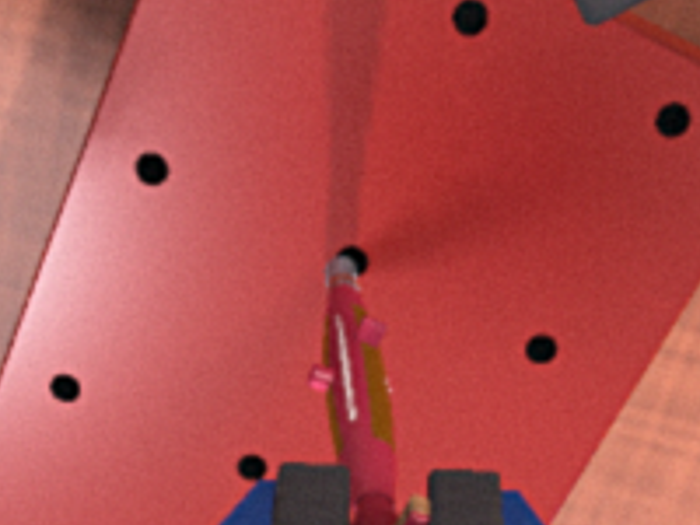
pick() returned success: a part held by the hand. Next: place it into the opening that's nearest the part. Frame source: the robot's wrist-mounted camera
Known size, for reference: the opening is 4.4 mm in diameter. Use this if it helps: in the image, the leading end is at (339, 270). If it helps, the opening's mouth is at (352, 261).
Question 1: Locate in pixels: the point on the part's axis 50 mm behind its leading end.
(370, 486)

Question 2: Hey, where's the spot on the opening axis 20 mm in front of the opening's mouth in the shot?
(344, 317)

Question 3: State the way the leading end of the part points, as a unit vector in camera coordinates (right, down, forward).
[-0.08, -0.57, 0.82]

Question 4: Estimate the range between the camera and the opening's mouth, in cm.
17.8 cm

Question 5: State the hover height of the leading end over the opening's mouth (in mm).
0 mm

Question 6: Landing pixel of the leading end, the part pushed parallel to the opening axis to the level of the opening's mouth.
(340, 269)

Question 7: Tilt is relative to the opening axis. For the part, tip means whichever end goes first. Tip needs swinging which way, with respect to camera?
Away from the camera.

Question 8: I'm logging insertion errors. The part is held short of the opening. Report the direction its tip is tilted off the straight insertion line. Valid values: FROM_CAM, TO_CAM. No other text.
TO_CAM

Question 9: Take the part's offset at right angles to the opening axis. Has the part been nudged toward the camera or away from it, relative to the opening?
Away from it

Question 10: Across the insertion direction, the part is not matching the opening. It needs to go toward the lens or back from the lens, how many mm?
Toward the lens, 1 mm.

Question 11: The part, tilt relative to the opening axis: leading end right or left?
left

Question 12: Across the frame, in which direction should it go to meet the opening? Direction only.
right

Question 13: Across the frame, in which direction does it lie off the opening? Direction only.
left
